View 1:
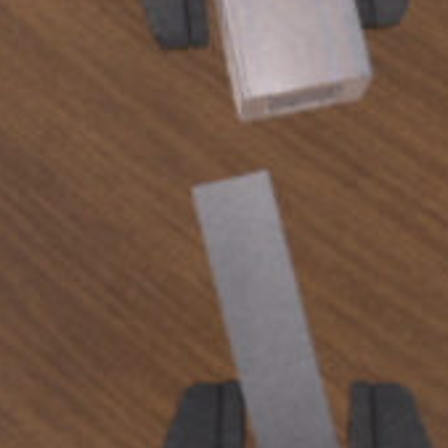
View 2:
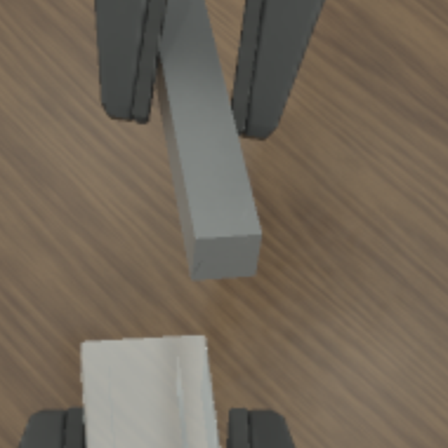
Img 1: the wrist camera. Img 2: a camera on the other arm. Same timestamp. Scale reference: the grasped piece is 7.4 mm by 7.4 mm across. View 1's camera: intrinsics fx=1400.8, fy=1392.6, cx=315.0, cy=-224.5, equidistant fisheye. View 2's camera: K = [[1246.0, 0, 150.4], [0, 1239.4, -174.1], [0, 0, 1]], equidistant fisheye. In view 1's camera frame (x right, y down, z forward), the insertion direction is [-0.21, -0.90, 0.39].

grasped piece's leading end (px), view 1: (229, 180)
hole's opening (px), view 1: (304, 99)
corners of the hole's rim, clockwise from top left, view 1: (270, 99), (342, 85), (336, 99), (267, 112)
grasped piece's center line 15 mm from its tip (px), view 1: (266, 328)
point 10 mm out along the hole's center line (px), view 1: (324, 189)
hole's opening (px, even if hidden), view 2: (142, 368)
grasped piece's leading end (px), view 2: (226, 257)
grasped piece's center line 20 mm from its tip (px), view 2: (200, 135)
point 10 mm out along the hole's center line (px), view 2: (136, 296)
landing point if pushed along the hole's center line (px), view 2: (235, 319)
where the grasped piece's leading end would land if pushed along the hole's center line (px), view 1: (213, 100)

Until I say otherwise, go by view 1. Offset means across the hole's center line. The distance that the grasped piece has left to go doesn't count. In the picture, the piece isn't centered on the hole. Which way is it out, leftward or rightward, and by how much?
Leftward, 9.1 mm

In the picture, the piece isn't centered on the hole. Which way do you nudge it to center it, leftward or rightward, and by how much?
Rightward, 9.1 mm

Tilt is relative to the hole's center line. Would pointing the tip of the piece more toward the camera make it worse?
Yes

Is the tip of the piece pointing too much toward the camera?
Yes

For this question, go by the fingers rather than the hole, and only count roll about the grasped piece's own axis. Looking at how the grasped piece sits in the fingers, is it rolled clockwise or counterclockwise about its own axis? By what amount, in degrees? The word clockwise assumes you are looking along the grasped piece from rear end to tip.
2.2° clockwise

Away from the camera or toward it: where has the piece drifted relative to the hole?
Toward it

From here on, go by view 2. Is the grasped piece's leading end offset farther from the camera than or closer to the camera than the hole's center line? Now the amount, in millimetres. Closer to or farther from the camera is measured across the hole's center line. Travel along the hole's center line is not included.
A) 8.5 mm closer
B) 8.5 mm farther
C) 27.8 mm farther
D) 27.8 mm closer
A
